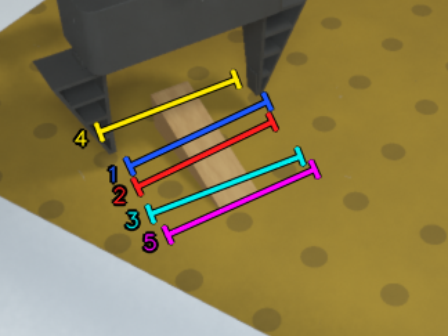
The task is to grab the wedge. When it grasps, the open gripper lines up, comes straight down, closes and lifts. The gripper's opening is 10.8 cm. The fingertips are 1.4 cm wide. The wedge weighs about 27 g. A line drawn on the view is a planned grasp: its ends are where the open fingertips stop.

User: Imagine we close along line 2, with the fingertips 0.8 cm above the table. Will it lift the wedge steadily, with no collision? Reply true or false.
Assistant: true
